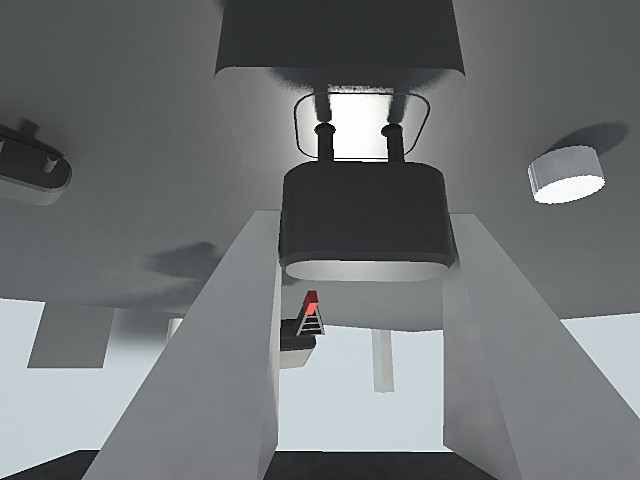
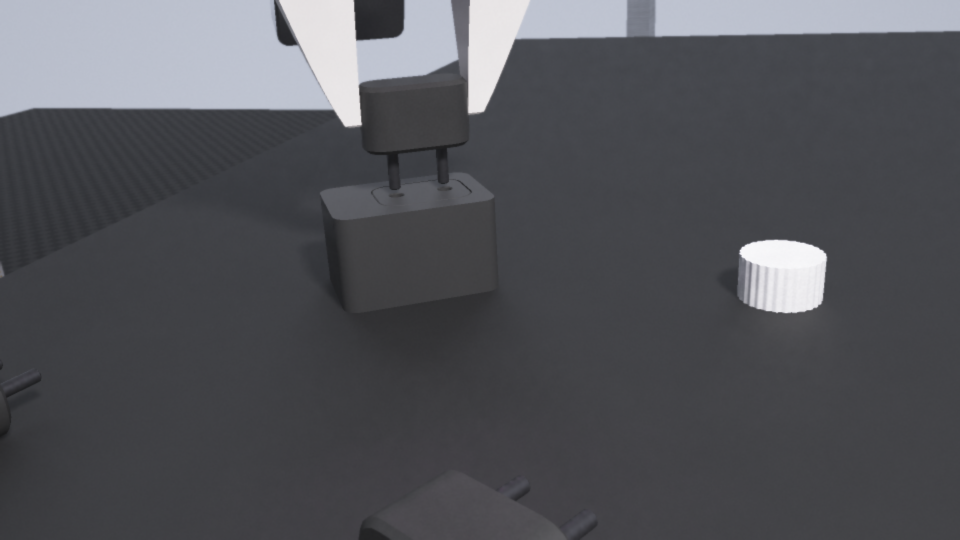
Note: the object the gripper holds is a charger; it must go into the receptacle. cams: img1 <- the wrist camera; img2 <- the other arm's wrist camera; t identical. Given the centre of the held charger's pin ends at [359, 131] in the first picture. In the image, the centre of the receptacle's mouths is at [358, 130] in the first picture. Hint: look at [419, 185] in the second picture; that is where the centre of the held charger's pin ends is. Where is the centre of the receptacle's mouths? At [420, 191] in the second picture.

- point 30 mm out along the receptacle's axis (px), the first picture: [361, 228]
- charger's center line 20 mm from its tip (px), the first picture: [362, 196]
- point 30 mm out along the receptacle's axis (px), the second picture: [414, 113]
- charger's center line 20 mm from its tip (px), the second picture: [415, 134]
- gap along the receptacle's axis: 1.9 mm
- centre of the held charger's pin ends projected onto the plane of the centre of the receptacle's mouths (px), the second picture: [420, 190]
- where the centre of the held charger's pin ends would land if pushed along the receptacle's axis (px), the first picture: [359, 125]
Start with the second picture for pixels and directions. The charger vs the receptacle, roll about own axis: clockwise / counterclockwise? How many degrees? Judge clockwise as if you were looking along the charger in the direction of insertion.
1 degree clockwise
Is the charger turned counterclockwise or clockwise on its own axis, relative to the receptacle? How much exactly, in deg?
1 degree clockwise
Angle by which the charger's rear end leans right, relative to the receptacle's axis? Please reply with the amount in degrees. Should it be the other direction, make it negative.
0
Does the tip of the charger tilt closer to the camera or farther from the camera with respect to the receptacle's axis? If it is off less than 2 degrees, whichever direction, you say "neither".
neither
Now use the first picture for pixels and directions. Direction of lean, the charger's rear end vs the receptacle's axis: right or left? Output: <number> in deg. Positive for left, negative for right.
0
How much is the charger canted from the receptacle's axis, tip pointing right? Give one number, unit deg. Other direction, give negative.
0
